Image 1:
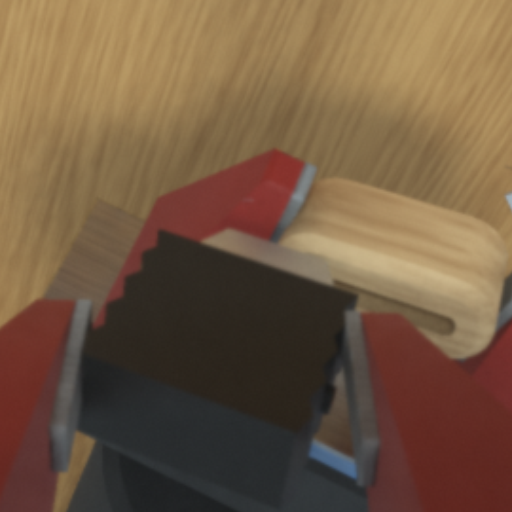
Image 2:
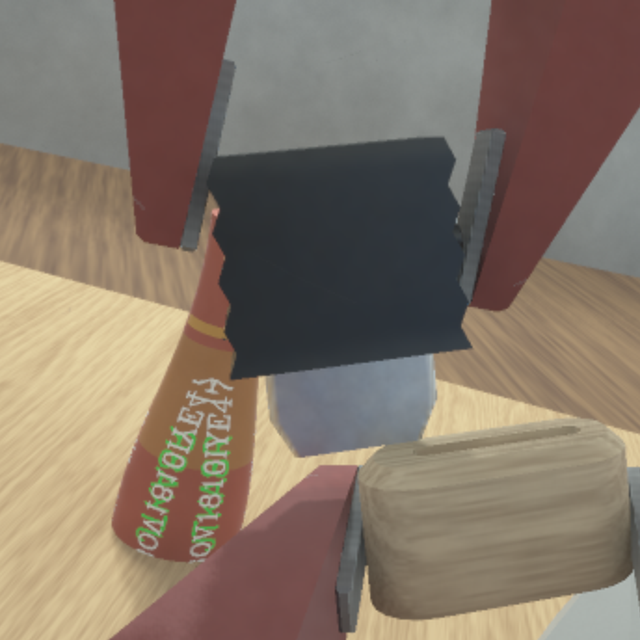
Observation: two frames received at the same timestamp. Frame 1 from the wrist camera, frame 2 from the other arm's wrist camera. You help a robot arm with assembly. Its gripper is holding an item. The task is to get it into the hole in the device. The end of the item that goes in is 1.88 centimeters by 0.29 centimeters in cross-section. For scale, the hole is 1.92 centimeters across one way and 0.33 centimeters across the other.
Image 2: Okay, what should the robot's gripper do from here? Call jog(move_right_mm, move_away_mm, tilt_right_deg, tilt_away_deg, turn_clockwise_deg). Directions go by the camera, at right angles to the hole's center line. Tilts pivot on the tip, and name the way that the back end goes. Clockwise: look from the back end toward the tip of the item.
jog(15.5, -1.5, 0, 0, 0)

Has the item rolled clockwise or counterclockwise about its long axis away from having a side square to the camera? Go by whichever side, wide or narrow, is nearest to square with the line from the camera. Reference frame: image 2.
counterclockwise

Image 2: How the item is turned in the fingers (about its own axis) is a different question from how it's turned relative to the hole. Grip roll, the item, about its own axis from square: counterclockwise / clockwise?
clockwise

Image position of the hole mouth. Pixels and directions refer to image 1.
[382, 305]

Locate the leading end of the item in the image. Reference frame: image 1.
[274, 250]

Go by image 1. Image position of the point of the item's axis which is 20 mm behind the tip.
[224, 348]

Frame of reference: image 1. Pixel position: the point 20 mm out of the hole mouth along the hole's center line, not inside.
[346, 412]

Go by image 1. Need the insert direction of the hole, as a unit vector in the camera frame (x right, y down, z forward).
[0.36, -0.42, 0.83]

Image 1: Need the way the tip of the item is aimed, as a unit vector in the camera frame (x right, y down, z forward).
[0.36, -0.42, 0.83]

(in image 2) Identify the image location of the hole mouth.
[497, 440]

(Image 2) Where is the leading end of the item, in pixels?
[358, 446]

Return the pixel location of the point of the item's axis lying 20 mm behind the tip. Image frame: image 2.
[340, 270]

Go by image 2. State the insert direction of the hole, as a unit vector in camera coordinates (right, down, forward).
[0.09, 0.99, 0.12]

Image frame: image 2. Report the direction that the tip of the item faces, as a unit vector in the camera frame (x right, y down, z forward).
[0.09, 0.99, 0.12]

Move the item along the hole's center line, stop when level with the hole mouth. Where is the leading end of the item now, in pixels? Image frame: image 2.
[359, 450]

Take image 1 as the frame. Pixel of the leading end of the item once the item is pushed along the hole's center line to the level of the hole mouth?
[275, 248]
